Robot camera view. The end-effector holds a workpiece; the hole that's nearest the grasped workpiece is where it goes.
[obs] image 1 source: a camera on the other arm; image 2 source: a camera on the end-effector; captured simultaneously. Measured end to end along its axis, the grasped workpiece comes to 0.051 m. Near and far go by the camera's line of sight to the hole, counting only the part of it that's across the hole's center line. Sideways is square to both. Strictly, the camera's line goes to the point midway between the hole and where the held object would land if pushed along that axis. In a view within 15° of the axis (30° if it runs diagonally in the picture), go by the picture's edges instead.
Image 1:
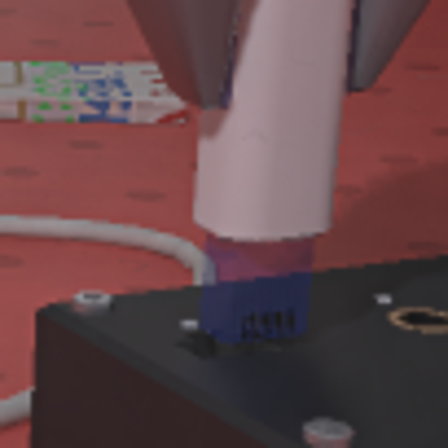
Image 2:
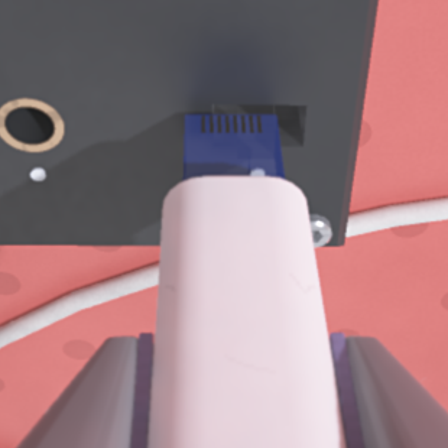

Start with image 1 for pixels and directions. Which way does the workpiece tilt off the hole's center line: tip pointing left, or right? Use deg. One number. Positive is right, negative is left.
0

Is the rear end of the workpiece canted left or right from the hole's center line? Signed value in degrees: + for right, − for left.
0

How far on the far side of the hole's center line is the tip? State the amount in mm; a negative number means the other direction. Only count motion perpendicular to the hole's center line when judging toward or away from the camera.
+2.3

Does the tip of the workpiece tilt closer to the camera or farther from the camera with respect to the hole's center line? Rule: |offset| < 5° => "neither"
neither

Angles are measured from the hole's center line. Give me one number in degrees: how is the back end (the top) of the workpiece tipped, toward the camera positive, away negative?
+2°

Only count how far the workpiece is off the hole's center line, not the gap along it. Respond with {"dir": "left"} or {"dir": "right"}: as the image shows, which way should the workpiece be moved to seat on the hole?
{"dir": "left"}

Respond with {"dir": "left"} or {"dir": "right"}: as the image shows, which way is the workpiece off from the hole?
{"dir": "right"}

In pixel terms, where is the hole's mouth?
[226, 345]

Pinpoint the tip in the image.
[251, 331]

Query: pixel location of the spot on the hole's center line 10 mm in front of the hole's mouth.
[232, 274]

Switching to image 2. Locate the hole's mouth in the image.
[259, 126]

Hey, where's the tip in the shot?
[230, 134]

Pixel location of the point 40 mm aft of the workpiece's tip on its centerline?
[244, 425]

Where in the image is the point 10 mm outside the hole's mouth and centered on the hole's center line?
[262, 179]

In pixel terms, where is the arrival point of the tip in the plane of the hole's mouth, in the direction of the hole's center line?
[230, 127]

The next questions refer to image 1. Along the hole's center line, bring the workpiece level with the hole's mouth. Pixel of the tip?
[251, 341]

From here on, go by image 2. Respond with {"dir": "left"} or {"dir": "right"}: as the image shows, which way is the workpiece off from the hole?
{"dir": "left"}

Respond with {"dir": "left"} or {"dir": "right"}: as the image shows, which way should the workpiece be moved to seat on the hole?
{"dir": "right"}
